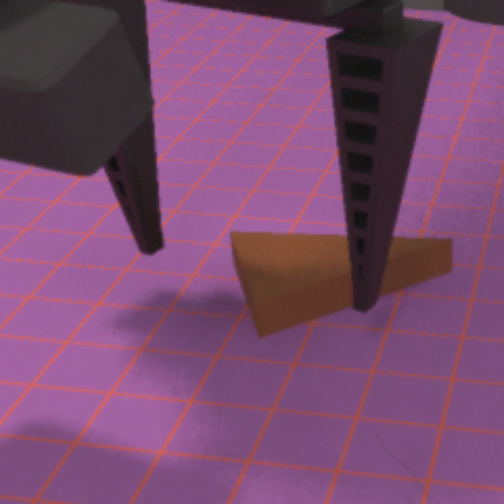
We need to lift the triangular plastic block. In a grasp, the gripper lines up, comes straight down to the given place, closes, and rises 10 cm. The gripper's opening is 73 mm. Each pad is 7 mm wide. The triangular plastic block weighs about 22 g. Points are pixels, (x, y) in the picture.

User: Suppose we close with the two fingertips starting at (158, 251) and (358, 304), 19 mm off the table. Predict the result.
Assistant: The fingers miss it, and close on air.
